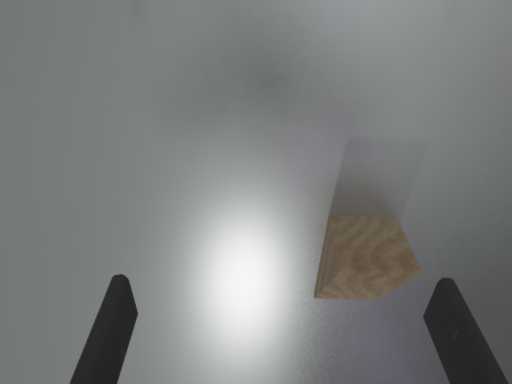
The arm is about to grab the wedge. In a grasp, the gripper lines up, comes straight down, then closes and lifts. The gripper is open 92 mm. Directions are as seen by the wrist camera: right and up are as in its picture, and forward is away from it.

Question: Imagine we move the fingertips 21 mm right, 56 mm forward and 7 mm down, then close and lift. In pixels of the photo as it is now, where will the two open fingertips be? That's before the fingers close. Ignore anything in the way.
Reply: (219, 276) and (419, 278)

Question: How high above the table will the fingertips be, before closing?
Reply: 18 mm

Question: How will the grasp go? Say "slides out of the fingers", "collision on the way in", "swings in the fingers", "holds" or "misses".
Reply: holds

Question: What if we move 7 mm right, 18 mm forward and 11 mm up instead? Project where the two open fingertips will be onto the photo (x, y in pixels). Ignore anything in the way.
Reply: (168, 249) and (423, 252)

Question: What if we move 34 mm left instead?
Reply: (26, 293) and (320, 296)
